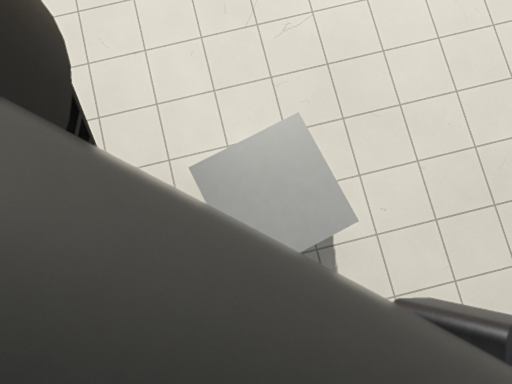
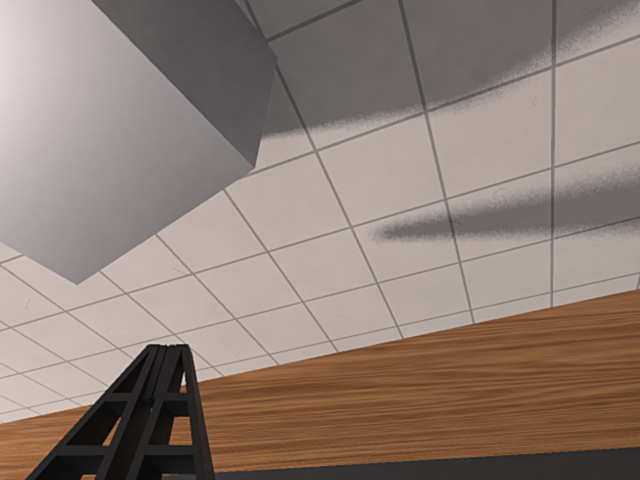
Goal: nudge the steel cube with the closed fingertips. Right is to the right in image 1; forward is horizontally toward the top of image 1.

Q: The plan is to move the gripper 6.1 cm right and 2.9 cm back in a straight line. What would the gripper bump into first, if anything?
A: The steel cube
